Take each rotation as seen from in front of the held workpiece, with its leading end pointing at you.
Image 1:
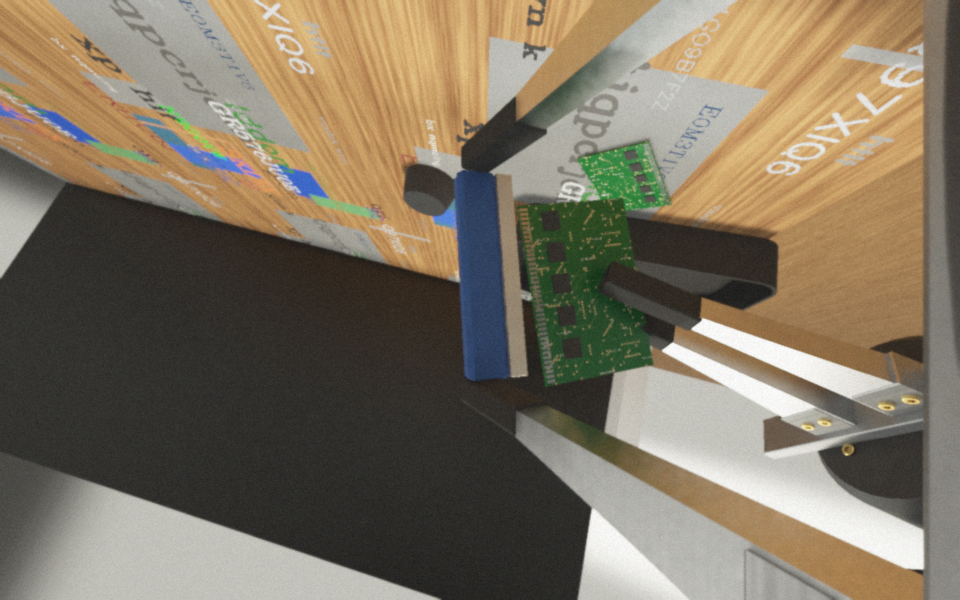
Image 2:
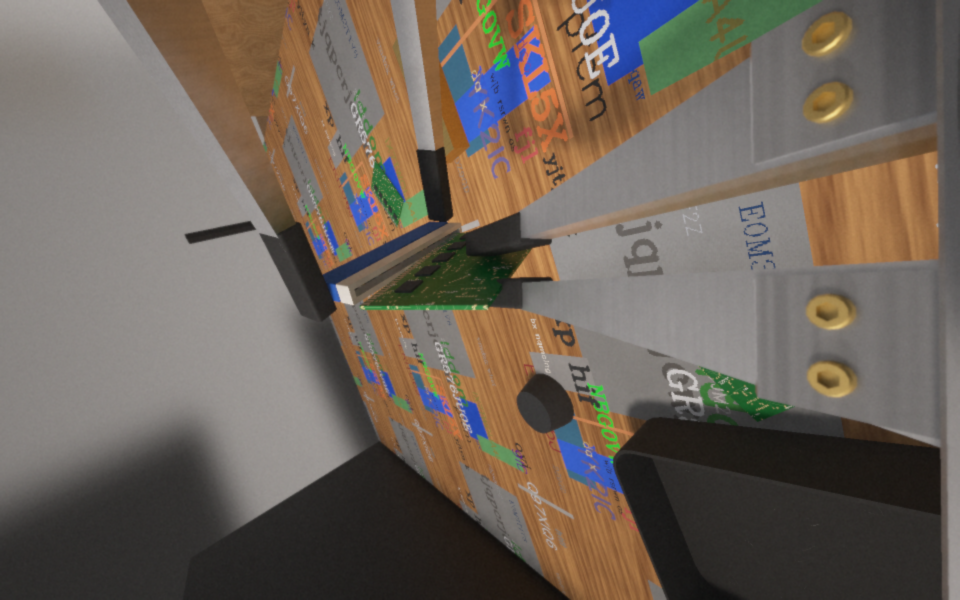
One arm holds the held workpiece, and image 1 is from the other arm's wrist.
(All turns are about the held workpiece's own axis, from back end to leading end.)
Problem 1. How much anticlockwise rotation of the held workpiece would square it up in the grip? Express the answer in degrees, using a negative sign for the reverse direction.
27

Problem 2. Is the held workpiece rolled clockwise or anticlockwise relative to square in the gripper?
Clockwise
